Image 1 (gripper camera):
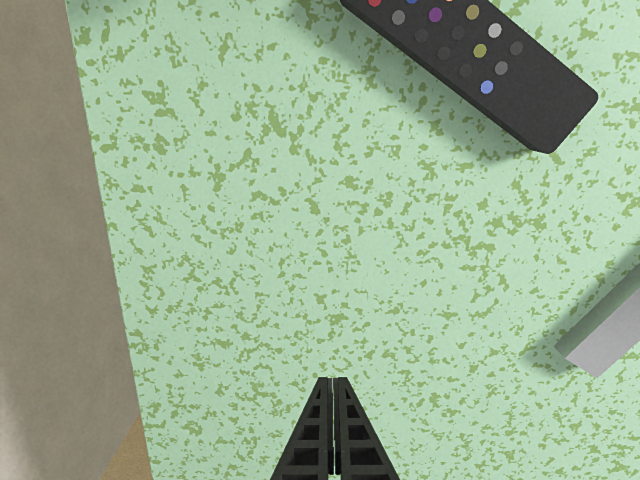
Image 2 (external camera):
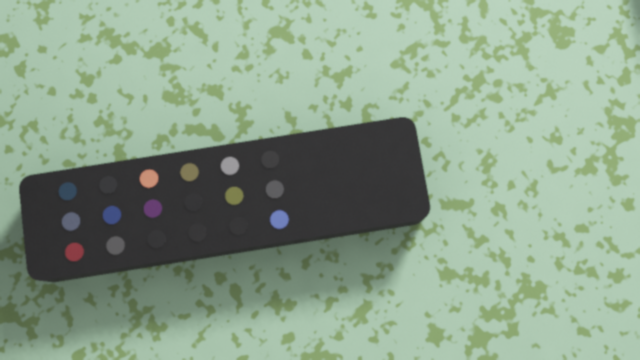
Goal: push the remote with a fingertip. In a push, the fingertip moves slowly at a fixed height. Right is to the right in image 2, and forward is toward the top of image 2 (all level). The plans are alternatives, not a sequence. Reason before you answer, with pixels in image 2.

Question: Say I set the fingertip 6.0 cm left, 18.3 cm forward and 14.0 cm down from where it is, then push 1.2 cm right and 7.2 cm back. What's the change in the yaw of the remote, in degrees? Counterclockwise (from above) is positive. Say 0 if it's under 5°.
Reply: Center of mass: [226, 200]
Path: [147, 112] to [170, 289]
Looking along the push, its line passes 2.7 cm right of the center of mass.
Pushing on the right turns it counterclockwise.
Answer: 41

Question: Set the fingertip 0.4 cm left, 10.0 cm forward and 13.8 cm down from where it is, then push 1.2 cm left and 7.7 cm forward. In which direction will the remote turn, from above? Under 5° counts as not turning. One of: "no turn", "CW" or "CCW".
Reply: Center of mass: [226, 200]
Path: [282, 315] to [253, 123]
Looking along the push, its line passes 1.5 cm right of the center of mass.
Pushing on the right turns it counterclockwise.
Answer: CCW
